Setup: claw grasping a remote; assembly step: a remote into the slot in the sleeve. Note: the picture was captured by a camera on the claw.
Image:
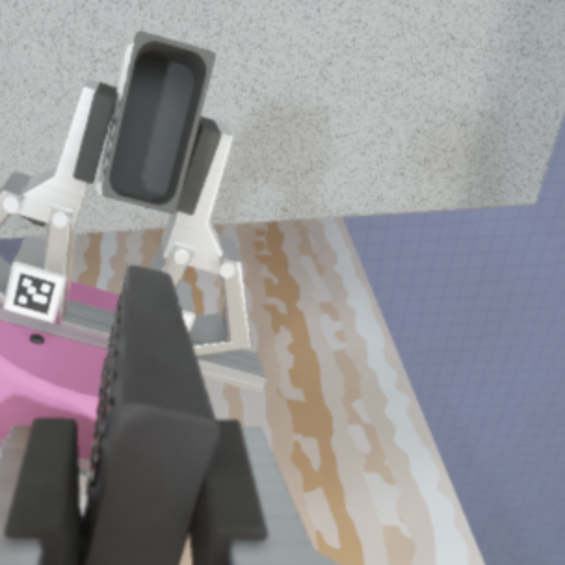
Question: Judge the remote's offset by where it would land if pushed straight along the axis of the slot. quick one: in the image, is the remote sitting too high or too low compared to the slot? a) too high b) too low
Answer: b
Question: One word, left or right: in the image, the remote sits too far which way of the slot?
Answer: left
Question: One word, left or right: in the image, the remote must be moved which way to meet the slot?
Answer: right
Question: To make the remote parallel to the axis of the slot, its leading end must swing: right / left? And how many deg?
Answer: 2° left
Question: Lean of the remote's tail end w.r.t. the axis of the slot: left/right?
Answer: Left
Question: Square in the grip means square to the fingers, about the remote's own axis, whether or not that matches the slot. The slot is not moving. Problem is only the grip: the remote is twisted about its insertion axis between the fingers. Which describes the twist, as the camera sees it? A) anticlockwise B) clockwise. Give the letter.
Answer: B
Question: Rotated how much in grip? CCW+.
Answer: -13°
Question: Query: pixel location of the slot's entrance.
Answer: [156, 126]
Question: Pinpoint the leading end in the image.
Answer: [136, 326]
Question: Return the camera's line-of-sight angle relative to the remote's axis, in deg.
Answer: 14
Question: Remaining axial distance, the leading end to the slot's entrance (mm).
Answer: Hard to tell from nearly end-on: about 5 to 25 mm. A side view would settle it.
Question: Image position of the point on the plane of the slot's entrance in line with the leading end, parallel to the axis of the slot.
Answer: [135, 317]
